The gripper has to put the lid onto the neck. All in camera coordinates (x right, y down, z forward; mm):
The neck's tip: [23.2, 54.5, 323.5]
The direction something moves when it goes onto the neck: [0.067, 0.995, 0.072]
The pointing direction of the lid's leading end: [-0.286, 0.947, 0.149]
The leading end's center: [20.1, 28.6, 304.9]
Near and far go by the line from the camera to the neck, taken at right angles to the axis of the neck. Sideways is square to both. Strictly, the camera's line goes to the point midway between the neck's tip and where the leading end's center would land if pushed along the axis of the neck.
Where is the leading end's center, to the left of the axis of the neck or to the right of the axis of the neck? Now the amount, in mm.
0 mm
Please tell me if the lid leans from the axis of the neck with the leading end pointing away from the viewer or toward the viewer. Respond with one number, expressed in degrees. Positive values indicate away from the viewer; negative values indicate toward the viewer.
4
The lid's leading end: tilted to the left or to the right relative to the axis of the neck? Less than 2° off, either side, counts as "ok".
left
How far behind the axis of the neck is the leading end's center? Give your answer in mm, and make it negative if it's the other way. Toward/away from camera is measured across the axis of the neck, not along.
-17
